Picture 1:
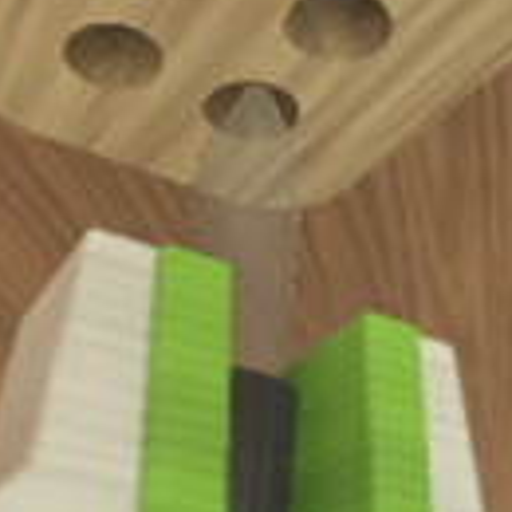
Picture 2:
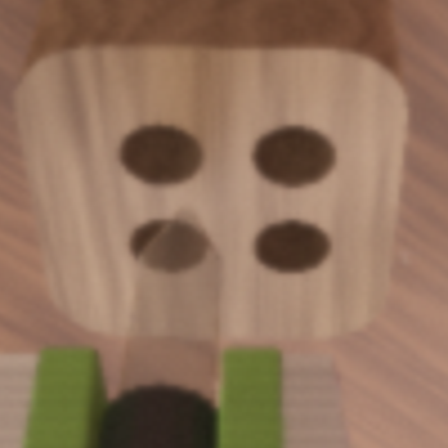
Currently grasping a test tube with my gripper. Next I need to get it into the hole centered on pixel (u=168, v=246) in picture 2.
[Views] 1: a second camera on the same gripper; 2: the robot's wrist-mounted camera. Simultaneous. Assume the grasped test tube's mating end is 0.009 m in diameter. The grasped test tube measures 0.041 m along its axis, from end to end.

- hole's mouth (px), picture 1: [338, 26]
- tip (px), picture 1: [257, 92]
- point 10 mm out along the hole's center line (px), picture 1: [338, 116]
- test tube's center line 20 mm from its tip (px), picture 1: [236, 296]
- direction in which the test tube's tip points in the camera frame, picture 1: [0.08, -0.92, 0.39]
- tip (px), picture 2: [186, 215]
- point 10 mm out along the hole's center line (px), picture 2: [160, 313]
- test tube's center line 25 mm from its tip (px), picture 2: [166, 399]
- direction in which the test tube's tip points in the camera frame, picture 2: [0.01, -0.55, 0.83]
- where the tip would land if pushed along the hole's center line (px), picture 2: [188, 195]
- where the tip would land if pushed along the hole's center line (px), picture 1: [259, 67]

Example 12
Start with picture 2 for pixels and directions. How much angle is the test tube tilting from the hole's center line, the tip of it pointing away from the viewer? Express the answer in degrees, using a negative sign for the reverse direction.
4

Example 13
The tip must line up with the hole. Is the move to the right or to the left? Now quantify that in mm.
left, 2 mm

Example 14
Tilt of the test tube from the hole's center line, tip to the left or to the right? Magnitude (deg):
0°

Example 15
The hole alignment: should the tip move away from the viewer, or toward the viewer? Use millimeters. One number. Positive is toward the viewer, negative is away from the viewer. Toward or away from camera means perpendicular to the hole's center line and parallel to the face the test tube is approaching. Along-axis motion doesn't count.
-9

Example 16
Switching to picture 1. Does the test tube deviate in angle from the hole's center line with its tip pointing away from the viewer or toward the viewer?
toward

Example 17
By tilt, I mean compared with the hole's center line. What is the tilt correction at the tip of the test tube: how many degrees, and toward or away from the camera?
4° away from the camera
